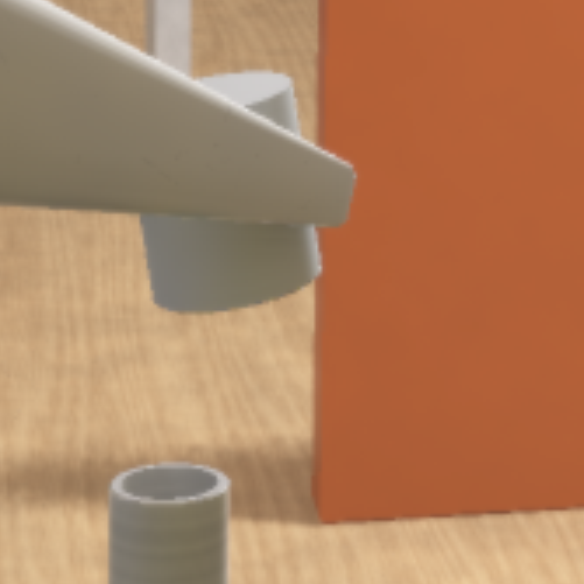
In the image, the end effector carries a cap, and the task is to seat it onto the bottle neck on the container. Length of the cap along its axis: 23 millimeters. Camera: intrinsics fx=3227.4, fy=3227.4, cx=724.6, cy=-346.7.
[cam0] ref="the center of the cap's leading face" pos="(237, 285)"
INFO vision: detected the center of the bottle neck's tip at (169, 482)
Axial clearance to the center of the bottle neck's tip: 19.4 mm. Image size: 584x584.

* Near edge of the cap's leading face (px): (238, 309)
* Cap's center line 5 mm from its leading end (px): (231, 244)
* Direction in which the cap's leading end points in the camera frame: [0.14, 0.98, 0.11]
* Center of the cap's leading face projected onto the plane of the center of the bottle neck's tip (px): (236, 447)
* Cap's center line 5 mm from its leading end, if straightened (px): (238, 243)

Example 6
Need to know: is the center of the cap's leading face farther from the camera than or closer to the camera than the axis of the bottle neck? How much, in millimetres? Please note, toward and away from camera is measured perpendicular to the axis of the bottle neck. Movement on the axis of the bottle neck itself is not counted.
Farther, 11.5 mm

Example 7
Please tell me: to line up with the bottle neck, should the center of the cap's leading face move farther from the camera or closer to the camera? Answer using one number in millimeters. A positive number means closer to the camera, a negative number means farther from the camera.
11.5

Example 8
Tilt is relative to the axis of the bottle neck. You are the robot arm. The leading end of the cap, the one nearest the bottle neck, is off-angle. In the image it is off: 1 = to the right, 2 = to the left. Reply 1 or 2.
1

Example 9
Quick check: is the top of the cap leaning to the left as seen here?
Yes.

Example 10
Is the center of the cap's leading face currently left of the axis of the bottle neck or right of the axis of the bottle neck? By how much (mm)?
Right, 7.6 mm
